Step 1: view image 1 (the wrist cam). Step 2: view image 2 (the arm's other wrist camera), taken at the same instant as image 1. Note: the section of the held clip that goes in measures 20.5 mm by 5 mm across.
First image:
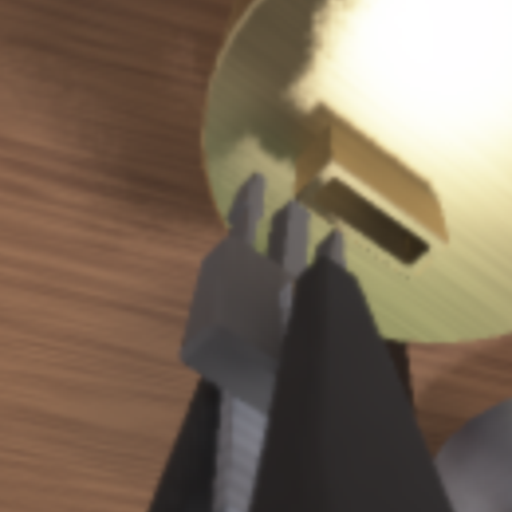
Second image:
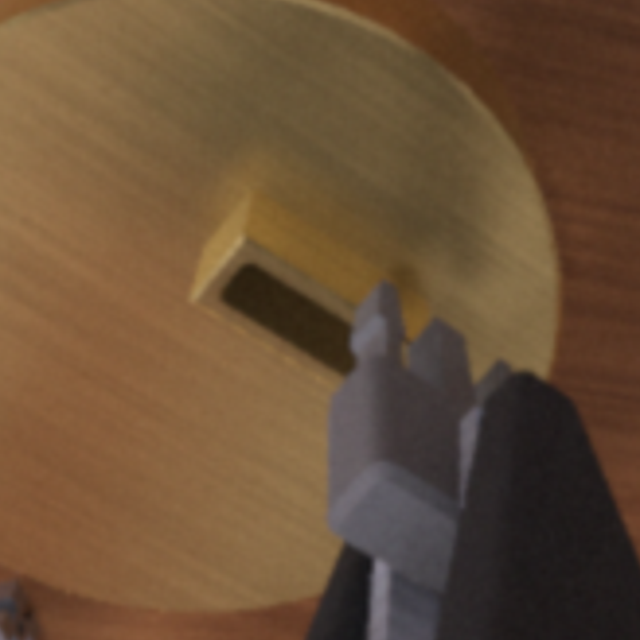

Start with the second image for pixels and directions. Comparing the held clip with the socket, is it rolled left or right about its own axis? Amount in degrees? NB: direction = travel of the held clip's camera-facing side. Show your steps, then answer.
Across its tip, its midline runs from [420, 355] to [449, 323]
Matched to the socket, that would run from [421, 356] to [449, 323]
So it's rolled about 1° right
Answer: 1° right
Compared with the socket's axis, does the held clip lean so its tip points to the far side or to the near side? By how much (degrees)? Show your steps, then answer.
If it were straight, the held clip would be seen about 32° from end-on
It's seen about 30° from end-on
Its tail end leans 32 - 30 = 2° to the near side, so its tip points to the far side
Answer: 2° to the far side
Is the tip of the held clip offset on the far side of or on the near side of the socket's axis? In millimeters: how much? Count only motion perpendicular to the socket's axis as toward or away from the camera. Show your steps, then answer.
The second image: tip at [435, 339], socket at [313, 329]
The first image: tip at [291, 212], socket at [372, 222]
Let g be the gap along the axis, d the offset away from the second image's camera, and s the offset to the right in the second image
s ≈ 13.2 mm
In the second image it looks 0.4 mm out along the axis: 0.52 g + 0.85 d - 0.08 s = 0.4
In the first image it looks -2.5 mm out along the axis: 0.58 g - 0.81 d - 0.11 s = -2.5
Solving: g = 0.3 mm, d = 1.5 mm
Answer: 1.5 mm to the far side
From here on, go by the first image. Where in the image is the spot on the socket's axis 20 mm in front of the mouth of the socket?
[379, 307]
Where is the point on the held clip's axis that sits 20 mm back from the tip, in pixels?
[281, 299]
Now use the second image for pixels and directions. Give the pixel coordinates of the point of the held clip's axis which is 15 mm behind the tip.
[446, 417]
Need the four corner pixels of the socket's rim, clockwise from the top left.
[247, 258], [407, 359], [375, 396], [214, 298]
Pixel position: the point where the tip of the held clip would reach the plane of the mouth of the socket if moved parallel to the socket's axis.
[435, 338]
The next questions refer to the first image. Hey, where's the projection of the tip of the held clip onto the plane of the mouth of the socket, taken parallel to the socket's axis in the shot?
[291, 211]
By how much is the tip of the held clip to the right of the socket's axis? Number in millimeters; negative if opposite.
-13.1
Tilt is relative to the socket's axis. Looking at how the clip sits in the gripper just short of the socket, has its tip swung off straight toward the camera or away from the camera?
Its tip has swung 2° toward the camera.
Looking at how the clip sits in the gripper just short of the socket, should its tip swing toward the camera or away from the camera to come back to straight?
Its tip should swing 2° away from the camera.
